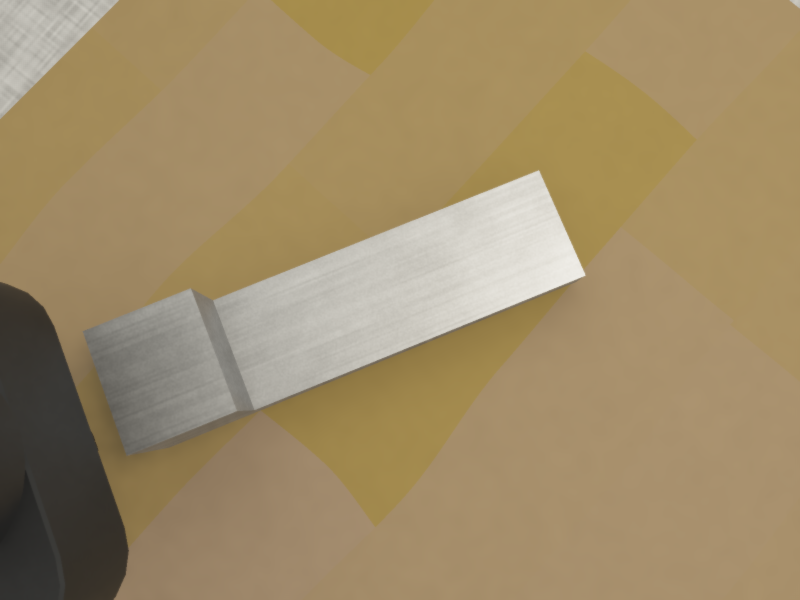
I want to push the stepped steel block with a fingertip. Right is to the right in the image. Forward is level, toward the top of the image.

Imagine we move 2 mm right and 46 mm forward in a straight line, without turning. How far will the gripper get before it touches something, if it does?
About 31 mm
